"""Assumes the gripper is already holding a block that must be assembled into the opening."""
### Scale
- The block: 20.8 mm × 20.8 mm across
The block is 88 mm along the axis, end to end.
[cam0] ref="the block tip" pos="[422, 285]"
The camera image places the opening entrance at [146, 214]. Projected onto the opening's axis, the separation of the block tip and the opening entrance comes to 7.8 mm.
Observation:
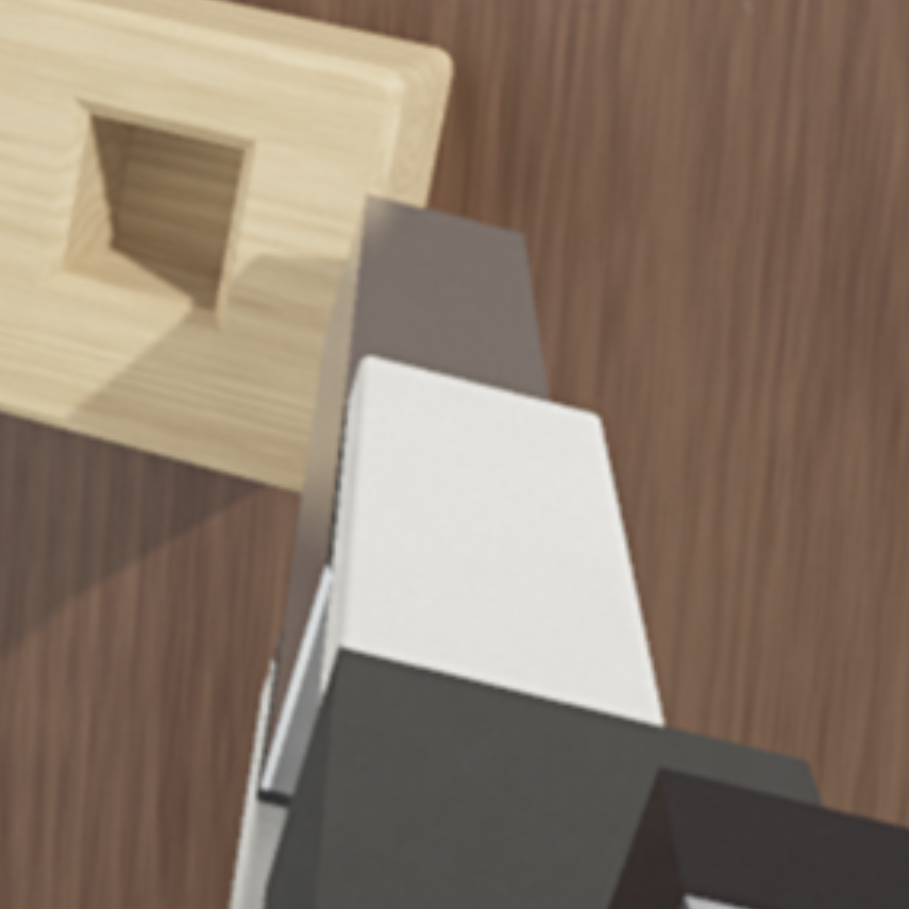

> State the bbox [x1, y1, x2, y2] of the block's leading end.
[329, 196, 517, 372]
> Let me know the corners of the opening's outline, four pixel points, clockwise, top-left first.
[83, 114], [241, 151], [210, 315], [55, 275]
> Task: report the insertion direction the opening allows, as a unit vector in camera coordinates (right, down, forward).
[0.20, -0.07, 0.98]
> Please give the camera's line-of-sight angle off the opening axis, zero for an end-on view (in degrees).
23.0°
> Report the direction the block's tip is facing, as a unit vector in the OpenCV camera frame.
[0.00, -0.24, 0.97]
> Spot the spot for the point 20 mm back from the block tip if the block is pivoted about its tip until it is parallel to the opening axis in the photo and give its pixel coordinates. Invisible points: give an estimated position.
[388, 321]
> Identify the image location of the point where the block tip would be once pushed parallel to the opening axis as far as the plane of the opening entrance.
[434, 273]
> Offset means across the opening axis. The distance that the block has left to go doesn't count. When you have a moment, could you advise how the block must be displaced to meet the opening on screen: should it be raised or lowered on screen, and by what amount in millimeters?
Raised, 6.5 mm
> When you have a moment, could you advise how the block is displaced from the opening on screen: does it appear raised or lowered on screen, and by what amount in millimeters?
Lowered, 6.5 mm
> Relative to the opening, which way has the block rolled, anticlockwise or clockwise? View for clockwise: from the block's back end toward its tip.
Clockwise
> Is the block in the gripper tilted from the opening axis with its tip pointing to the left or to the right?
Left
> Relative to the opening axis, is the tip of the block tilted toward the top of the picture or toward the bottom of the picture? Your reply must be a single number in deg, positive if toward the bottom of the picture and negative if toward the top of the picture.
-10.0
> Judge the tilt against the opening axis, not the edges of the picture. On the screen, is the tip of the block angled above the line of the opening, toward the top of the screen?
Yes
